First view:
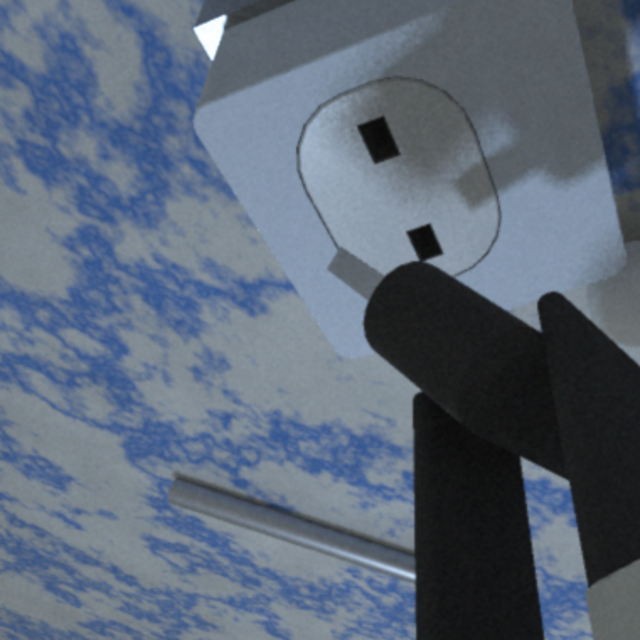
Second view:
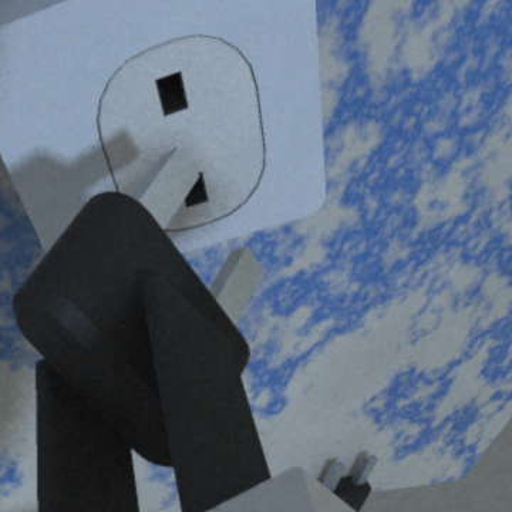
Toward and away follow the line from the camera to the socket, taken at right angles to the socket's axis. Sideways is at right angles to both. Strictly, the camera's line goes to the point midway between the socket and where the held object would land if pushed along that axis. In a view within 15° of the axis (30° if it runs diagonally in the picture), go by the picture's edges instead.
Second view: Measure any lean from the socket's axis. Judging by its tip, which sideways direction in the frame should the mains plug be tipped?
Left
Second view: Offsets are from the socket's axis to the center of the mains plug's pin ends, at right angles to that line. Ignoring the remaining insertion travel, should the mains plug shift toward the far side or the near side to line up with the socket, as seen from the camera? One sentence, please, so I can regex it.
It should shift toward the far side.
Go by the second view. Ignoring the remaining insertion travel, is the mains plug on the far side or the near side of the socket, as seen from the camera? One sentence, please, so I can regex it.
It is on the near side.
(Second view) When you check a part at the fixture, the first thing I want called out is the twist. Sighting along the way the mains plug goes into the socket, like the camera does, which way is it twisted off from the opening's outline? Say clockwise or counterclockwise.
counterclockwise
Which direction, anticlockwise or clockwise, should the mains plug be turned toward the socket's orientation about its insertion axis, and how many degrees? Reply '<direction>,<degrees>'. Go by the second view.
clockwise,25.1
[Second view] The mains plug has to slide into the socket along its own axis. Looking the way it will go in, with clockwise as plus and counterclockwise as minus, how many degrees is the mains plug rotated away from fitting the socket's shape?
-25.1°
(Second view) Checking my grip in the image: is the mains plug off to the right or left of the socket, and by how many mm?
Right, 2.4 mm
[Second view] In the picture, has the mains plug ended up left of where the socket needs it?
No
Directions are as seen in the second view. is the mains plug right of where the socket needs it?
yes
